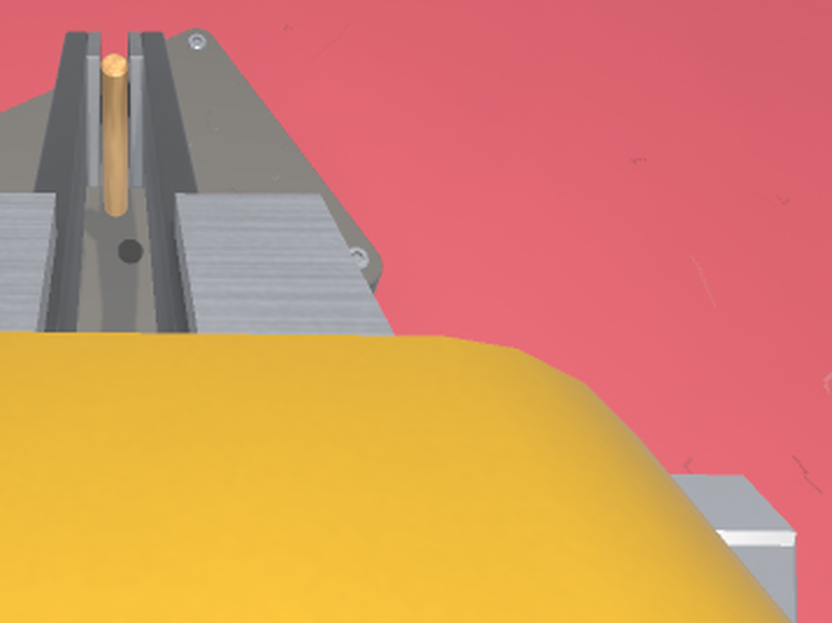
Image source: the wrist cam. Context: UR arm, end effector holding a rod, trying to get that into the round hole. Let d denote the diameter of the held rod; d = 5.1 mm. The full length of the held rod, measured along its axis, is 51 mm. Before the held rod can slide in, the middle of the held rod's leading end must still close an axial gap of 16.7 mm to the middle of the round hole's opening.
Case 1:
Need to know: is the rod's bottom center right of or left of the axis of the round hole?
left

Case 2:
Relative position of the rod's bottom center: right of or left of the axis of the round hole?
left

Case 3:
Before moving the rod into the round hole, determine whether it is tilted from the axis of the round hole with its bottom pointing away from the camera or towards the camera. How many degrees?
0.1° away
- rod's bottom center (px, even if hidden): [115, 206]
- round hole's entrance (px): [130, 250]
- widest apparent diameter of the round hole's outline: 25 px
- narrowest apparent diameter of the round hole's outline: 24 px
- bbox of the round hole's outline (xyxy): [118, 238, 142, 263]
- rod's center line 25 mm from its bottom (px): [115, 141]
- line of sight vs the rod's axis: 28.7°
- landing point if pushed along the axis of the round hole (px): [116, 245]
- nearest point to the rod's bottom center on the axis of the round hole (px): [130, 212]
